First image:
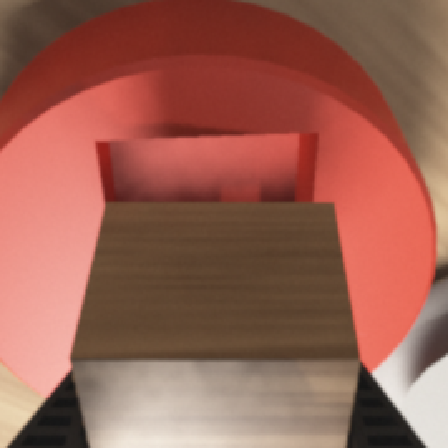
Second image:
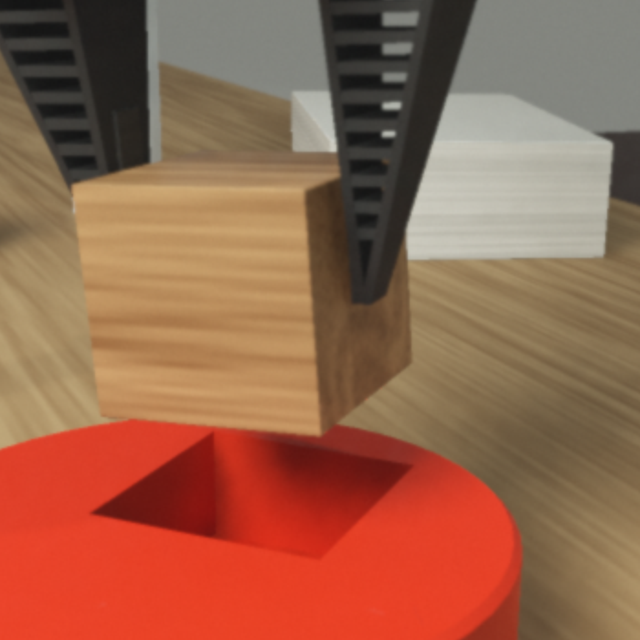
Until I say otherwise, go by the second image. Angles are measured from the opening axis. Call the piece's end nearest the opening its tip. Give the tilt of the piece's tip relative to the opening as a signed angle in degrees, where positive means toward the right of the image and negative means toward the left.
+4°

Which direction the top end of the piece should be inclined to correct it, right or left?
It should be inclined to the right.

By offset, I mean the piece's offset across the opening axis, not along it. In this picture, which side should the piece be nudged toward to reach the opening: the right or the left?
It should be nudged toward the left.

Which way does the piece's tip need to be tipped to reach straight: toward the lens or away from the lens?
Away from the lens, by 2°.

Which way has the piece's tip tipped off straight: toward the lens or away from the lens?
Toward the lens, by 2°.

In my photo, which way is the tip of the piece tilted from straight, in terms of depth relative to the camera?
Toward the camera

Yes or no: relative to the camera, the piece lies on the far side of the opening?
No
